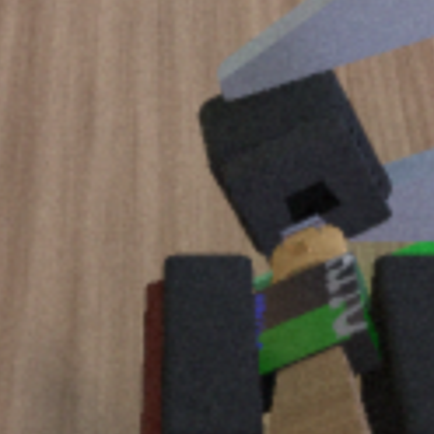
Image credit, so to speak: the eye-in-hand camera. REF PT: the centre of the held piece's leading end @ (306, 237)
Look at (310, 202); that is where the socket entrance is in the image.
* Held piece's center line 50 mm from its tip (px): (317, 405)
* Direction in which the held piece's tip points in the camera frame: [0.08, -0.09, 0.99]
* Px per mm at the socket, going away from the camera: 7.5
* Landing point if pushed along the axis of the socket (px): (292, 197)
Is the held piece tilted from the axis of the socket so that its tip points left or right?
Right
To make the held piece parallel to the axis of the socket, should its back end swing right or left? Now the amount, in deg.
Right, 4°
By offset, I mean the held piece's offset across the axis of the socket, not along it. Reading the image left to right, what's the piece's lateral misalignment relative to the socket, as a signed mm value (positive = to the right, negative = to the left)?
-2 mm
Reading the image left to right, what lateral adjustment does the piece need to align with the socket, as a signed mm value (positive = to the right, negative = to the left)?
+2 mm
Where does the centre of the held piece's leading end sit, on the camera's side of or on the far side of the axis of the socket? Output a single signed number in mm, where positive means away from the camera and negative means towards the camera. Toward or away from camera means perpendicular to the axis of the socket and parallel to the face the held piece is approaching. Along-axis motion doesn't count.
-1
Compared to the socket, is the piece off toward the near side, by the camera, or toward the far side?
Toward the near side, 1 mm.
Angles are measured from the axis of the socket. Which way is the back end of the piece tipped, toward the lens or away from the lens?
Toward the lens
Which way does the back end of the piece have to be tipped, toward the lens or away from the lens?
Away from the lens
